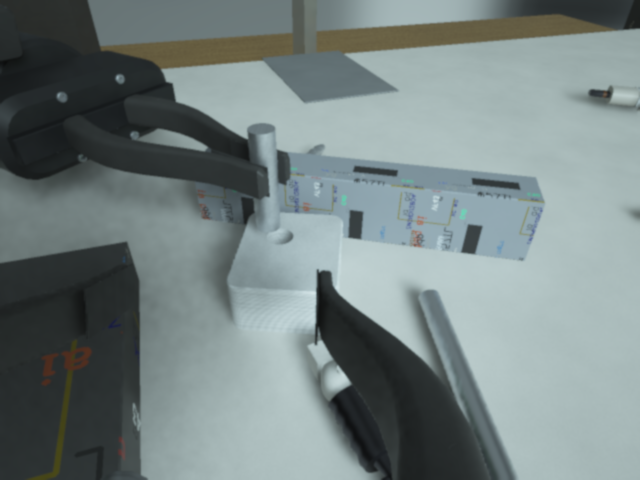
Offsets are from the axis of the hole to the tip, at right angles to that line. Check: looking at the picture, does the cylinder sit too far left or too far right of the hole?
Too far left
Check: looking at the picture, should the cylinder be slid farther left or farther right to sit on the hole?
Farther right
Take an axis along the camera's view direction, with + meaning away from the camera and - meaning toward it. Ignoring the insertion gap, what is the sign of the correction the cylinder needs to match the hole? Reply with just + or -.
-
